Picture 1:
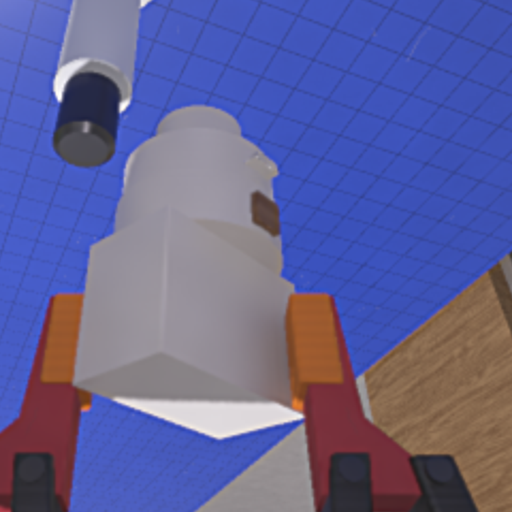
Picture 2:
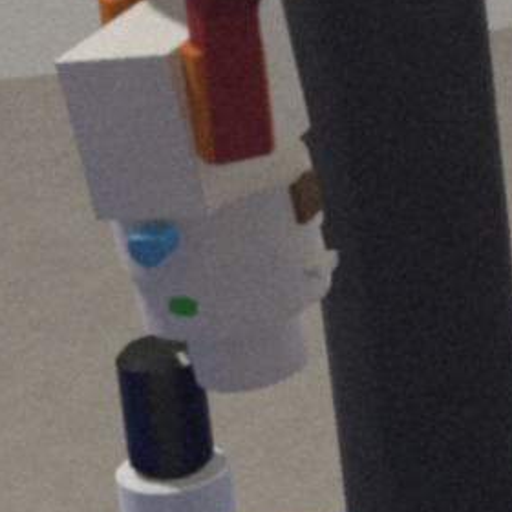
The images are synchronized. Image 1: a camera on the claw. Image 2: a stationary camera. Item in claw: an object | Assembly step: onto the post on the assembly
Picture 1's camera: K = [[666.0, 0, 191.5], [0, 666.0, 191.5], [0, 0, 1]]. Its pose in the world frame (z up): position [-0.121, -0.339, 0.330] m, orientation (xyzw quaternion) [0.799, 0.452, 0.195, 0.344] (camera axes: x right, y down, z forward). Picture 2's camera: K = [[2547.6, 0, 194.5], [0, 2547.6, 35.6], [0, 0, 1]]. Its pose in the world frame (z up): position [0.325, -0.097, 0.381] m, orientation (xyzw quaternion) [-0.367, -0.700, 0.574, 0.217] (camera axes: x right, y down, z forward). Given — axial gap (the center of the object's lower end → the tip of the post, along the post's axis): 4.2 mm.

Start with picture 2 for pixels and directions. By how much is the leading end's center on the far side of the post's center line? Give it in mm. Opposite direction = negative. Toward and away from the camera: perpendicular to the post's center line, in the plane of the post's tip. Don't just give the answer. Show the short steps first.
Picture 2: leading end at (253, 367), post at (157, 346)
Picture 1: leading end at (198, 134), post at (83, 150)
Let g be the gap along the axis, d the offset away from picture 2's camera, and s the offset to the right in picture 2
s ≈ 18.4 mm
In picture 2 it looks -6.4 mm out along the axis: 0.93 g + 0.36 d - 0.01 s = -6.4
In picture 1 it looks 29.1 mm across the axis (right is positive): -1.0 d + 0.06 s = 29.1
Solving: g = 4.2 mm, d = -28.0 mm
Final answer: -28.0
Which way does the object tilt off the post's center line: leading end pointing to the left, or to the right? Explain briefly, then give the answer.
Leading end at (253, 367)
50 mm back along its center line: (193, 125)
If it were straight, that would be at (223, 118)
The difference has a component of 30.6 px to the left
At about 5.35 px/mm, that's 30.6 / 5.35 = 5.7 mm
Its tail end leans asin(5.7 / 50) = 7° that way, so its leading end points to the right
Final answer: Right
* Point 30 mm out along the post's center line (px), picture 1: (69, 232)
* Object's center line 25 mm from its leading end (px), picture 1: (197, 211)
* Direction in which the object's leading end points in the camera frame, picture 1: [0.02, -0.80, 0.60]
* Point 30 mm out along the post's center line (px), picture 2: (138, 206)
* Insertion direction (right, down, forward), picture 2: [0.12, 0.96, 0.25]
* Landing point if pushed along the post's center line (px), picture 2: (256, 387)
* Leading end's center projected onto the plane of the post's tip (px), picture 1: (198, 124)
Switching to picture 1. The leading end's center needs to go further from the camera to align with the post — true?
Yes
